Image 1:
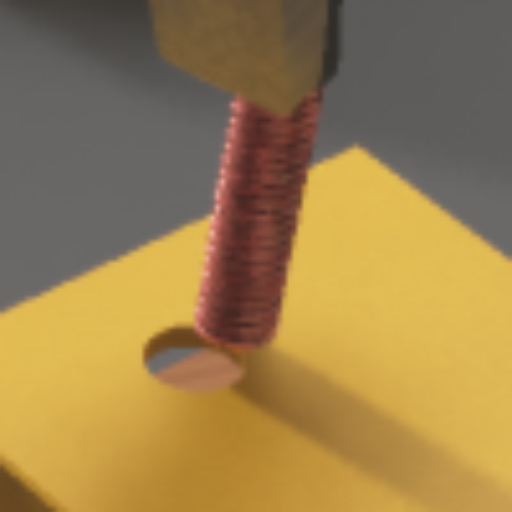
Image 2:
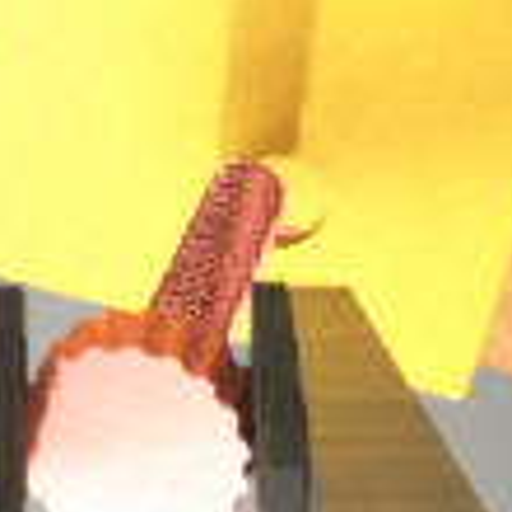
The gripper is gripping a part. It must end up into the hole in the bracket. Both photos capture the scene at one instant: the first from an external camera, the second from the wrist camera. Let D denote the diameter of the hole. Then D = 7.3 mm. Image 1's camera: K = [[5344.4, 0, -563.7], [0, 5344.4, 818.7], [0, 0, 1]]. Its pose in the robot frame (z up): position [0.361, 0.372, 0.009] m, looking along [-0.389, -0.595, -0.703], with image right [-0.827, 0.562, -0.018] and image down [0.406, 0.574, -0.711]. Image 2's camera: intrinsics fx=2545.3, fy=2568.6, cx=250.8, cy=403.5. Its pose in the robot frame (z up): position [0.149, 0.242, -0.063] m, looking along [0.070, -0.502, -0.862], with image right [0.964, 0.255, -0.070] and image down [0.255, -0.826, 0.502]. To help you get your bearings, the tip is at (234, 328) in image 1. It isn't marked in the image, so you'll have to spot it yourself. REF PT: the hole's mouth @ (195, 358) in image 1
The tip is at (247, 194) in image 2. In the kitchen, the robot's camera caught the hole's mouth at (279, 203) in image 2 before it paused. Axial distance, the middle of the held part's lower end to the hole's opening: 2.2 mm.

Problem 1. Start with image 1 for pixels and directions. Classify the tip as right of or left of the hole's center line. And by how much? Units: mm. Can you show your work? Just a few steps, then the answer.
Tip at (234, 328), hole at (195, 358)
Gap along the axis ≈ 2.2 mm
Pushed straight in, it lands at (232, 352)
Its miss has a component of 36.3 px right
Scale that way ≈ 14.51 px/mm
Offset = 36.3 / 14.51 = 2.5 mm
Final answer: Right, 2.5 mm
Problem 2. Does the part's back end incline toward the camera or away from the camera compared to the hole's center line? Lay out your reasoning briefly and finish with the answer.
If it were straight, the part would be seen about 51° from end-on
It's seen about 57° from end-on
Its back end leans 57 - 51 = 6° away from the camera, so its tip points toward the camera
Final answer: Away
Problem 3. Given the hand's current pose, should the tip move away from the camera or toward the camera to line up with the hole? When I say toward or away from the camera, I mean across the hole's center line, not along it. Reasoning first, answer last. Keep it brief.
Image 1: tip at (234, 328), hole at (195, 358)
Image 2: tip at (247, 194), hole at (279, 203)
Let g be the gap along the axis, d the offset away from image 1's camera, and s the offset to the right in image 1
s ≈ 2.5 mm
In image 1 it looks 2.3 mm out along the axis: 0.77 g + 0.64 d = 2.3
In image 2 it looks -2.3 mm across the axis (right is positive): -0.79 d - 0.62 s = -2.3
Solving: g = 2.2 mm, d = 0.9 mm
Final answer: Toward
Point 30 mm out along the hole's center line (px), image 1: (232, 5)
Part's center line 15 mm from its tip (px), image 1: (269, 143)
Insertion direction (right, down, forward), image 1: [0.02, 0.71, 0.70]
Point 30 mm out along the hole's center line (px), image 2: (250, 414)
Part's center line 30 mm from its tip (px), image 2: (152, 404)
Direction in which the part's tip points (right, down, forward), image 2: [0.19, -0.50, 0.85]
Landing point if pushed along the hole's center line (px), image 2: (249, 181)
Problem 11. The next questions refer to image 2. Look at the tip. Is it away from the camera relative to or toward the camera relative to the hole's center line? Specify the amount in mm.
Toward, 1.3 mm
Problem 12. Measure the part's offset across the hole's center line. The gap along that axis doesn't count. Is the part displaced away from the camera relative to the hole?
No
